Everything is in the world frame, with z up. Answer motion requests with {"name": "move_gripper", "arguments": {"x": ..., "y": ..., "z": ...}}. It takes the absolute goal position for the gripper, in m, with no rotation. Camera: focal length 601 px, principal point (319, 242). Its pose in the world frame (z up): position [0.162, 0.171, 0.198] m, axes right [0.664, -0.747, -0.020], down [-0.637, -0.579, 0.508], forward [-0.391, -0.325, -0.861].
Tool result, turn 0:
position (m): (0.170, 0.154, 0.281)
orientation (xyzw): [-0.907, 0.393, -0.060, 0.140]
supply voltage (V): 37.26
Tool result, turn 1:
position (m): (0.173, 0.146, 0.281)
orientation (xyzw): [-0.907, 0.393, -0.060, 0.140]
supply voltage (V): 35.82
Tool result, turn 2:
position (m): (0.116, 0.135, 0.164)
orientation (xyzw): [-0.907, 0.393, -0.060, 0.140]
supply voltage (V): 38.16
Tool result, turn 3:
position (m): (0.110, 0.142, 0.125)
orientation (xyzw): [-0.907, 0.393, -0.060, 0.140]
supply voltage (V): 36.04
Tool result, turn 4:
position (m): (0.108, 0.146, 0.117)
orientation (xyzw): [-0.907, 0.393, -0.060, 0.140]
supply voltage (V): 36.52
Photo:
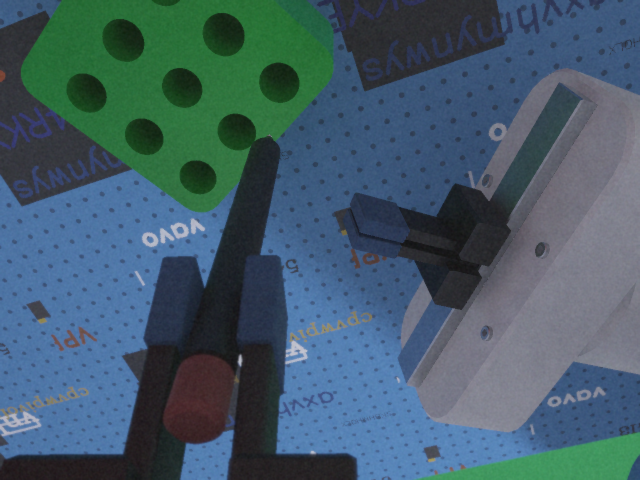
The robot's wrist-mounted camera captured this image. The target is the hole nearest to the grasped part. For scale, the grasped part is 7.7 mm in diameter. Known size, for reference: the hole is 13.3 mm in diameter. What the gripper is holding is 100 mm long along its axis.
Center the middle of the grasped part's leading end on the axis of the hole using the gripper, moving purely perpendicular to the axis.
{"name": "move_gripper", "arguments": {"x": 0.109, "y": 0.148, "z": 0.117}}
